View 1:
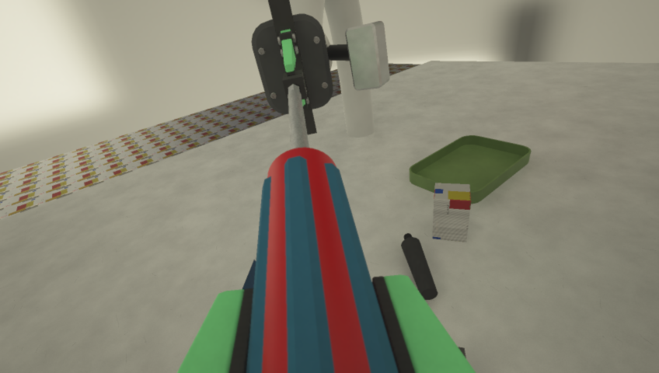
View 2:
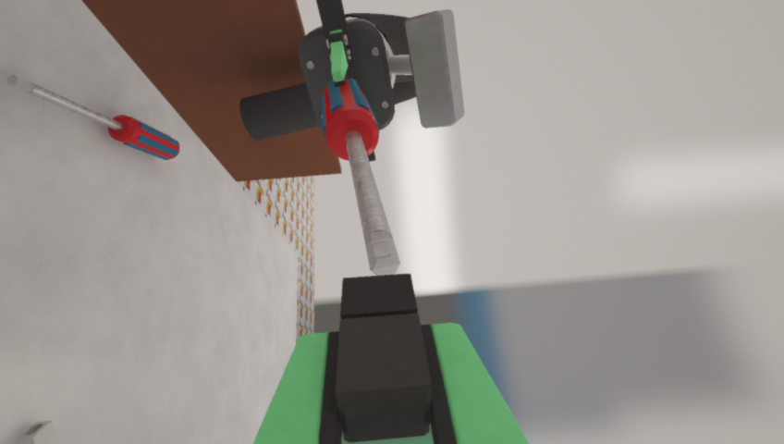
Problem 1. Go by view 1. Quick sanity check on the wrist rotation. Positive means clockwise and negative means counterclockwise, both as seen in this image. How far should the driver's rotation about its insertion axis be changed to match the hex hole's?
-6°
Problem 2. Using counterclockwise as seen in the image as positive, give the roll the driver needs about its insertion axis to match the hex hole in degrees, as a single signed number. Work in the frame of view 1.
6
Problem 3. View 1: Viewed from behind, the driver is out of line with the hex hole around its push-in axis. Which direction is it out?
Clockwise
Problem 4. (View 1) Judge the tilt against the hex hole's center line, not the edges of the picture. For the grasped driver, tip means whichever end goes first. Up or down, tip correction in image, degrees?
Down 5°
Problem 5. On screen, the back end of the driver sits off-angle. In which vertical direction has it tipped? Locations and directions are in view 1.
Down
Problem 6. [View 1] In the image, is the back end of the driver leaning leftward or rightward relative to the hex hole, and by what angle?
Rightward, 2°
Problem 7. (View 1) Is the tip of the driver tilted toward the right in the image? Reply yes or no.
no
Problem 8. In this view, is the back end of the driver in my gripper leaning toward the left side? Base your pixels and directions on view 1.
No
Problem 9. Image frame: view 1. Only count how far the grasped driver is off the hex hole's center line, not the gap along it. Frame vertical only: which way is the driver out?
Toward the top
